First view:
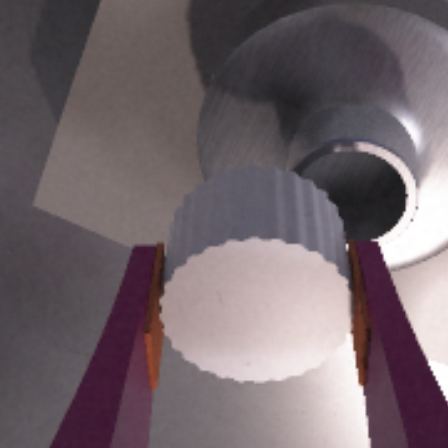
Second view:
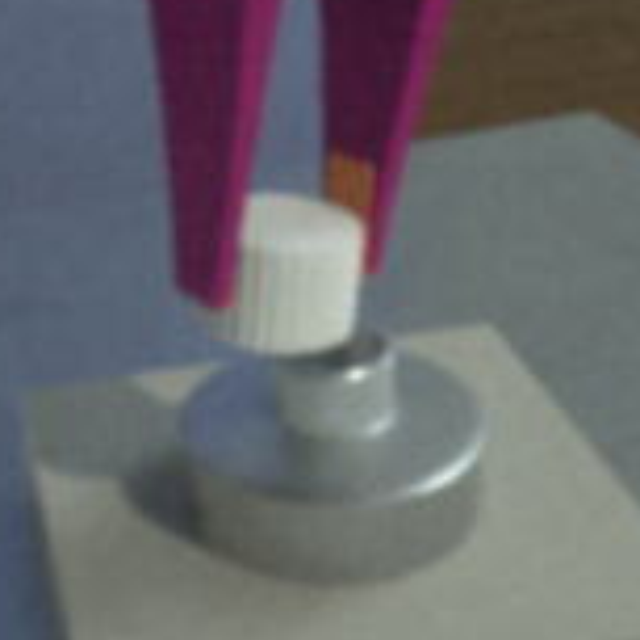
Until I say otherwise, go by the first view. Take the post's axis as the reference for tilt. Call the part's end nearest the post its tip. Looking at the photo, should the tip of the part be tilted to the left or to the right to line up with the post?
To the right.

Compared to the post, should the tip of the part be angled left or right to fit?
Right.

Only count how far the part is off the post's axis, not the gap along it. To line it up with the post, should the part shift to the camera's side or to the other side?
the camera's side

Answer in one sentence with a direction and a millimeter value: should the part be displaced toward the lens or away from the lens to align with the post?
It should be displaced 3.1 mm toward the lens.

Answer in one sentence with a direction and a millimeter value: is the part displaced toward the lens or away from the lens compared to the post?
It is displaced 3.1 mm away from the lens.

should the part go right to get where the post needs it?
yes

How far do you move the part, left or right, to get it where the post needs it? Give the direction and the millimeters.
17.0 mm right

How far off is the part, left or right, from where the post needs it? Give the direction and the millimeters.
17.0 mm left
